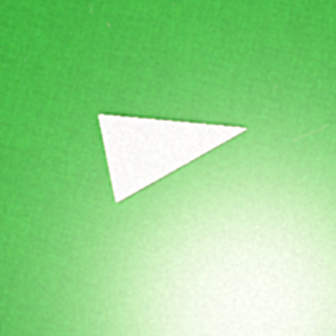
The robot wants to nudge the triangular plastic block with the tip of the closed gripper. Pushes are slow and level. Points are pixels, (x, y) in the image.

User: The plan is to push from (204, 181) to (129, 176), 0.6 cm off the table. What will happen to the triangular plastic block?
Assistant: It slides, and turns clockwise by about 20° (seen from above).
